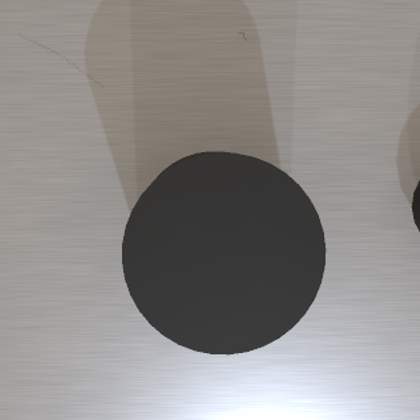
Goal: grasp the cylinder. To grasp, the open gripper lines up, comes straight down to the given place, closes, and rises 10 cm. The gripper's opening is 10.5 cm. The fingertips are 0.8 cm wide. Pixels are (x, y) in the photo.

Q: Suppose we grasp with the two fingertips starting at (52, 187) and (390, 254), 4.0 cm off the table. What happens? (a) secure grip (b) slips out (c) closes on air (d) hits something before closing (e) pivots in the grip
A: a
